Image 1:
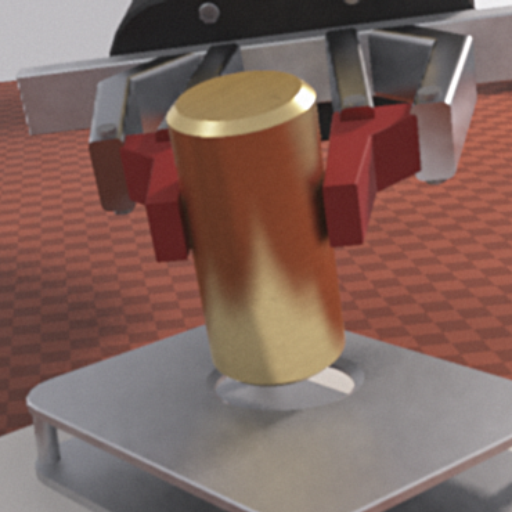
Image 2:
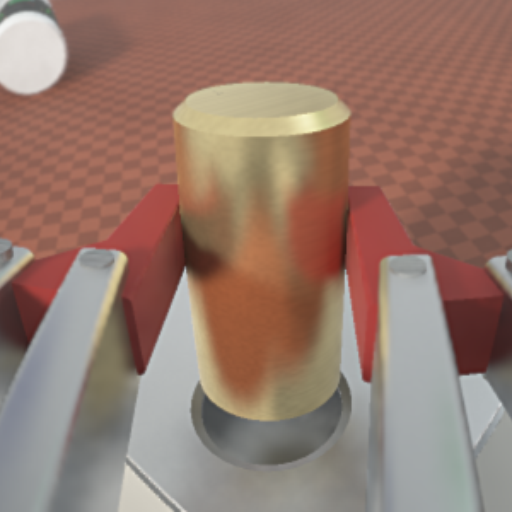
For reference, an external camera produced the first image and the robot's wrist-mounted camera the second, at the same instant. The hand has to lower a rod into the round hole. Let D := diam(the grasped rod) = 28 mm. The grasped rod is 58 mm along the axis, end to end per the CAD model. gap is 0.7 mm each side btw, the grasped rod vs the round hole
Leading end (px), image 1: (279, 354)
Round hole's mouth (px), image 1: (284, 378)
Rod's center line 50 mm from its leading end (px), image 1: (244, 133)
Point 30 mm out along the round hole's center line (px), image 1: (277, 242)
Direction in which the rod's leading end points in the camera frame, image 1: [0.20, 0.83, 0.52]
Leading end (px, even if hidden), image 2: (270, 377)
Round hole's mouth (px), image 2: (270, 402)
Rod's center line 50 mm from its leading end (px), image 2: (262, 144)
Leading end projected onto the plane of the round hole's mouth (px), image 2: (273, 393)
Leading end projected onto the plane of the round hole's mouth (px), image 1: (280, 382)
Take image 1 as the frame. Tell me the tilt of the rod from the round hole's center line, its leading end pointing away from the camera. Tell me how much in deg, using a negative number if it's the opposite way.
11
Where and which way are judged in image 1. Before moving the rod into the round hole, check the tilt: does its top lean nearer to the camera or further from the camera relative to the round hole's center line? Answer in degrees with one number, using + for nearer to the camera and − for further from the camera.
11
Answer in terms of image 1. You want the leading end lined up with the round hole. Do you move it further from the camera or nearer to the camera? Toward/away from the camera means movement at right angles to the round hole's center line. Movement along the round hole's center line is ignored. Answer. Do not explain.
Further
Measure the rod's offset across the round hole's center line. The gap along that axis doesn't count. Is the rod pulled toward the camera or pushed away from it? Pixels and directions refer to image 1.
pulled
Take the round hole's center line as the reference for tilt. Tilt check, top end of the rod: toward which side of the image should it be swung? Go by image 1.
Right
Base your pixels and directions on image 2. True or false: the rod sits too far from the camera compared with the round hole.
True
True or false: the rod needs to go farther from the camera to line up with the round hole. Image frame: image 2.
False
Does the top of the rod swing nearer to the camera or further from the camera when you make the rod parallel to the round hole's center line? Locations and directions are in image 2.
Nearer
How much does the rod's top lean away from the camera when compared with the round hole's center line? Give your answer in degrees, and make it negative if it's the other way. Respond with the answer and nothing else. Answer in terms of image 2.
10
